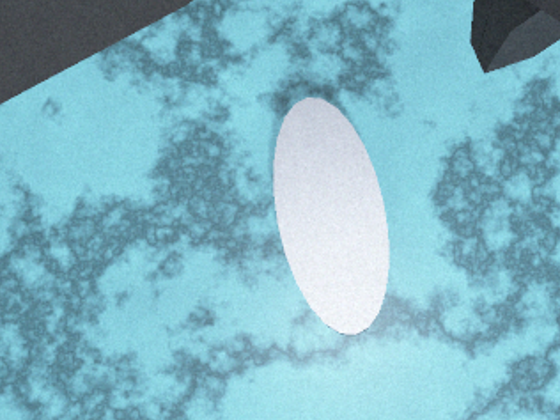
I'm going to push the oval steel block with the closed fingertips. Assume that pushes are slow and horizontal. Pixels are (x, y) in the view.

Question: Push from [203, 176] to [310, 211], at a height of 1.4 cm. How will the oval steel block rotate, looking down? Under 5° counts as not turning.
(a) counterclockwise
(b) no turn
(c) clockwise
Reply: b

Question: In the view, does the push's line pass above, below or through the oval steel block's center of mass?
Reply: Through it

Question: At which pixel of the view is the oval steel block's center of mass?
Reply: [331, 218]

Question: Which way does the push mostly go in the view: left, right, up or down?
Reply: right
